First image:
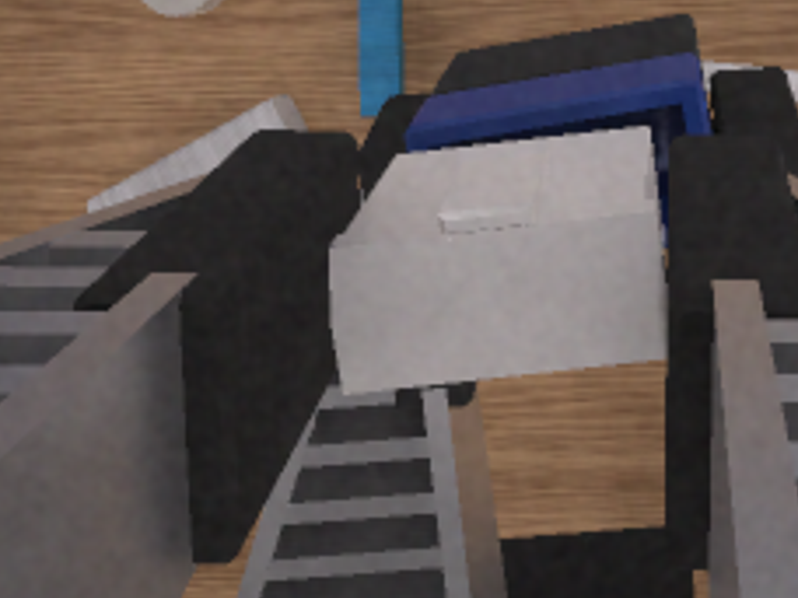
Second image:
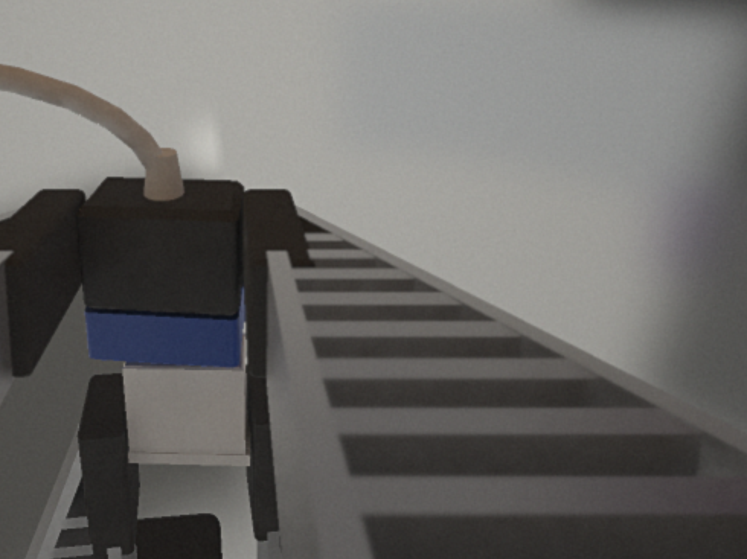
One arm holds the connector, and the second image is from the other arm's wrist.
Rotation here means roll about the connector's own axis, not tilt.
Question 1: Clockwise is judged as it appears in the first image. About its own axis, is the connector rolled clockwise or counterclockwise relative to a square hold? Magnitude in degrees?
counterclockwise, 8°
